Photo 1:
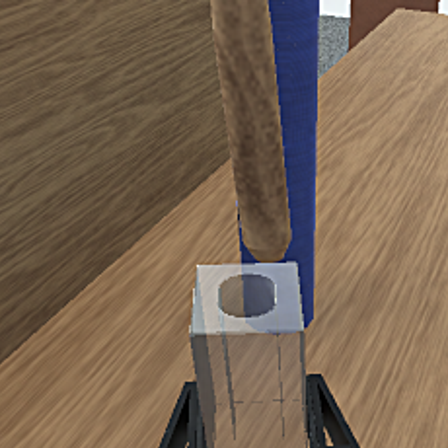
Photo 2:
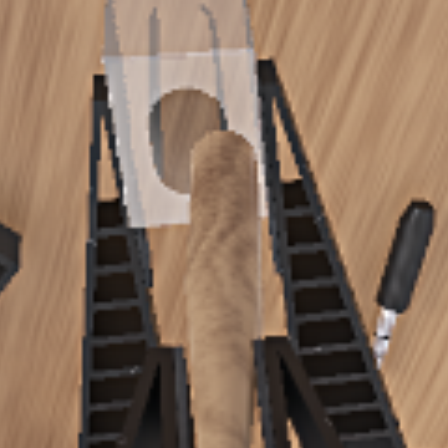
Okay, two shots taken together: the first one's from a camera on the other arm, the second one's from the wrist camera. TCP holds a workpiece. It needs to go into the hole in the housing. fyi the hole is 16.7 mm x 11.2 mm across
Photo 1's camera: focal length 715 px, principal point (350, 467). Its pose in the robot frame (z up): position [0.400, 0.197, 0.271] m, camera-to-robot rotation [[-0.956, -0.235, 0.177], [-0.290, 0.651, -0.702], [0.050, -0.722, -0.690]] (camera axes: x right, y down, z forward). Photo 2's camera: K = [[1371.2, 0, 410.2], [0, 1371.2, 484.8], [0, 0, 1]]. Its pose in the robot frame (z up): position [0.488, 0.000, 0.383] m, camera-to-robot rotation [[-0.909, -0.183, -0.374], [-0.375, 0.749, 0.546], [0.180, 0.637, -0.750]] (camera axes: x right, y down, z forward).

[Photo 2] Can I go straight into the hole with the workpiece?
No. Swing the workpiece's tail end 3° right, pivoting on its leading end. Move the workpiece 4.8 mm left. Then slide it straight in.
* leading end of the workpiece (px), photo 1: (269, 252)
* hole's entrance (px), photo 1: (247, 294)
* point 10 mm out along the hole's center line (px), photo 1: (242, 246)
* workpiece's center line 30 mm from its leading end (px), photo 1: (248, 77)
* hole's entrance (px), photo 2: (189, 142)
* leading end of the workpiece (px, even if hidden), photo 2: (226, 165)
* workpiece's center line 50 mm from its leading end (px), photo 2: (224, 370)
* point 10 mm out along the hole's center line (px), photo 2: (191, 174)
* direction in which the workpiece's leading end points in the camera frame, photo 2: [-0.10, -0.64, 0.76]
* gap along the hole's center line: 8.6 mm
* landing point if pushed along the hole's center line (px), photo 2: (223, 138)
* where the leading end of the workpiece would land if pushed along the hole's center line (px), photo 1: (271, 293)
